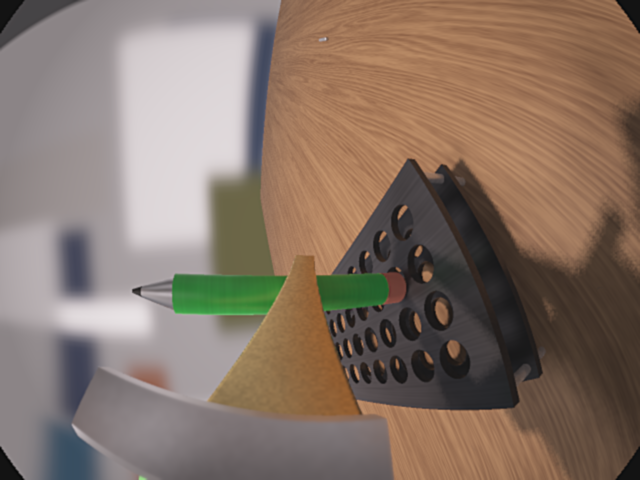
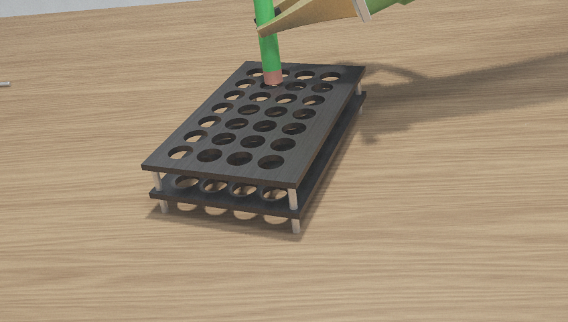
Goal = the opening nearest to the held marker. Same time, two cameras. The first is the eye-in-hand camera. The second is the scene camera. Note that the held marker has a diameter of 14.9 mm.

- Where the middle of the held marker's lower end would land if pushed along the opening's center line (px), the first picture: (398, 287)
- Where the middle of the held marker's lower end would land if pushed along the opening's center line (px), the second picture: (274, 84)
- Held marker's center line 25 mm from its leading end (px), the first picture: (354, 291)
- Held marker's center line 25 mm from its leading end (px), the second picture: (269, 52)
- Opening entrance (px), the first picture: (395, 283)
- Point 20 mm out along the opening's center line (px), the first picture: (360, 290)
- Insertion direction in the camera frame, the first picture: [0.94, -0.07, 0.32]
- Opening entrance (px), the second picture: (270, 84)
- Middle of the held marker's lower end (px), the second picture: (273, 82)
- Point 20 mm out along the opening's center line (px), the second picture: (267, 61)

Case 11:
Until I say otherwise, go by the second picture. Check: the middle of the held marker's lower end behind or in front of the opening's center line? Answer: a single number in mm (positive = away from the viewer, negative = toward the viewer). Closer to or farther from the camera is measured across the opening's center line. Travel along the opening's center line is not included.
1

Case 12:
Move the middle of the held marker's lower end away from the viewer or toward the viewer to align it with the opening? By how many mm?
1 mm toward
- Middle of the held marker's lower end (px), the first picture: (397, 287)

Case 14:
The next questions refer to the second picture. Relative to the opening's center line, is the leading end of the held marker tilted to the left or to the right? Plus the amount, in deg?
0 degrees
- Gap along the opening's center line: 1 mm

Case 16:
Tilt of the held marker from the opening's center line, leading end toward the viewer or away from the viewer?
Toward

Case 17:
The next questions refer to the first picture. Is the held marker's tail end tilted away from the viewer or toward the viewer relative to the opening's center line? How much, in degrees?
5 degrees toward

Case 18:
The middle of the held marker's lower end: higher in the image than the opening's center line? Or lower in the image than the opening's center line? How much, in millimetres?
2 mm lower

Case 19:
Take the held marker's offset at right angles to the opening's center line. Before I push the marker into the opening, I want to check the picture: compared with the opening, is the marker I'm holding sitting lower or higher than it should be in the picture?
lower
